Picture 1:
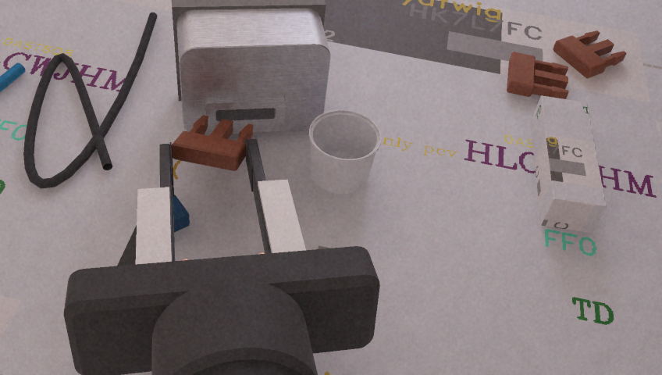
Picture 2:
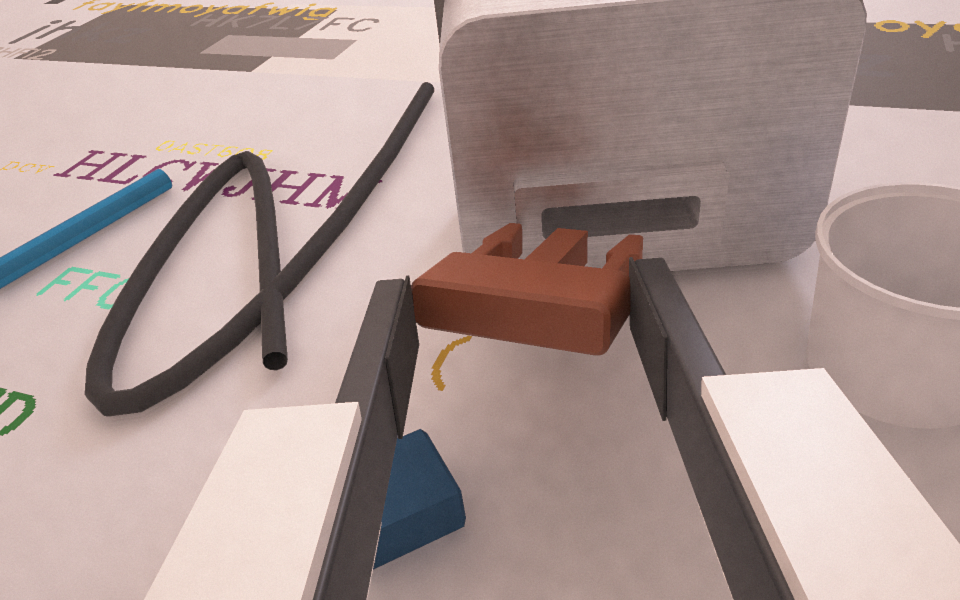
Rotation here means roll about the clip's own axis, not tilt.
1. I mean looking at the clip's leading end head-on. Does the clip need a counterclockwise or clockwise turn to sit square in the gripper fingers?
clockwise

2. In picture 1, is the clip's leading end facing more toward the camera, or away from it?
away

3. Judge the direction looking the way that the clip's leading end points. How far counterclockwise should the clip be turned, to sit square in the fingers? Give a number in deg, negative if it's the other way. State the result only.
3

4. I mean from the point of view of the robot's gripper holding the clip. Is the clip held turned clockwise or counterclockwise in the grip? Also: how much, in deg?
3° clockwise

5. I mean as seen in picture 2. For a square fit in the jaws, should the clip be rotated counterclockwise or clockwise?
counterclockwise
